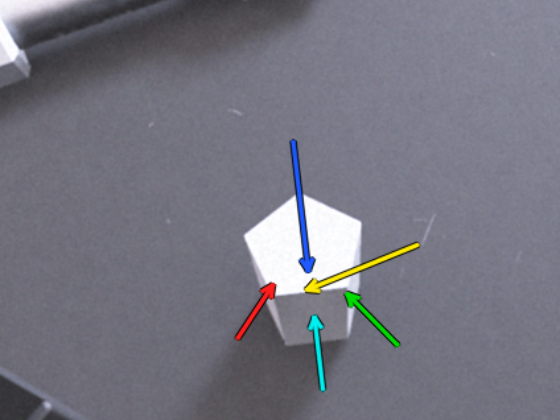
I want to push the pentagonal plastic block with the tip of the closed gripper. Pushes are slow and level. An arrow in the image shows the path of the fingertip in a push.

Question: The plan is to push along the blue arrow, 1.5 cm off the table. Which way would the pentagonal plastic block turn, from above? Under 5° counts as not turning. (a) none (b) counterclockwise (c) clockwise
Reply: a
